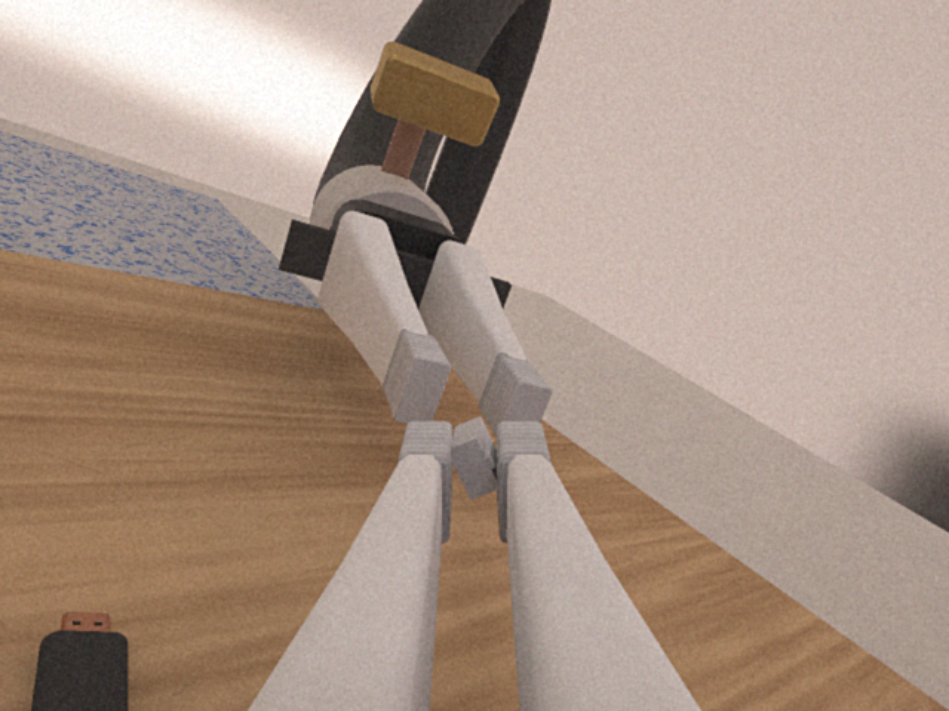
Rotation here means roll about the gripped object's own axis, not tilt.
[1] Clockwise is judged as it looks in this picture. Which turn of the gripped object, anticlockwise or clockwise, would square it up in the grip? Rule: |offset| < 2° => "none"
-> Clockwise
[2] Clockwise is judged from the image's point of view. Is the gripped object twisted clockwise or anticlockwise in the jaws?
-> Anticlockwise
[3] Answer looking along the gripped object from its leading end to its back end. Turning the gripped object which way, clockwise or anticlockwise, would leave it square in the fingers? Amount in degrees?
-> 24° anticlockwise
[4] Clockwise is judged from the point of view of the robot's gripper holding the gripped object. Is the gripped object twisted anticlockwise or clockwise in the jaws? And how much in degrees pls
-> 24° anticlockwise
